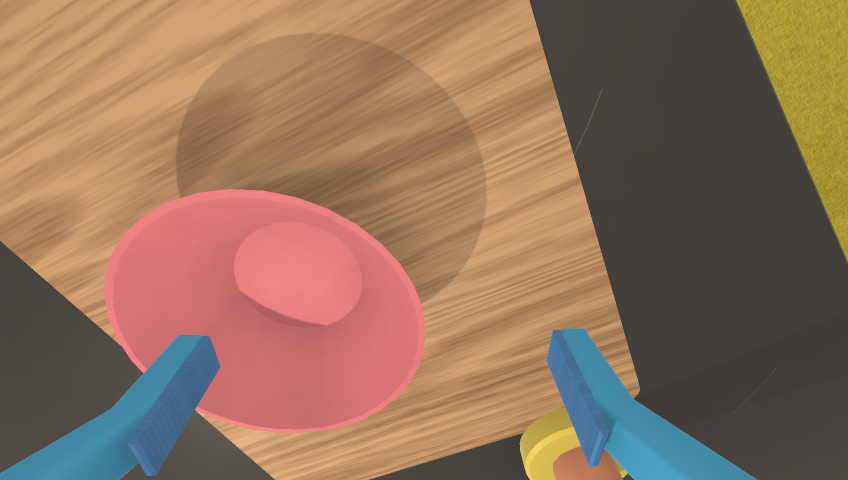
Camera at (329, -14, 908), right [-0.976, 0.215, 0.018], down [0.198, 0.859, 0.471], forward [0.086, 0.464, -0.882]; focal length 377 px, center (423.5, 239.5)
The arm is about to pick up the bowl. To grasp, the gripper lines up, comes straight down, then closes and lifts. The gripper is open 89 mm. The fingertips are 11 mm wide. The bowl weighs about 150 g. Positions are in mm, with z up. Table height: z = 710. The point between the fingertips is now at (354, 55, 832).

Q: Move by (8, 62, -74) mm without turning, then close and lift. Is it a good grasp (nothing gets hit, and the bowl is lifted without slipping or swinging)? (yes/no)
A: no
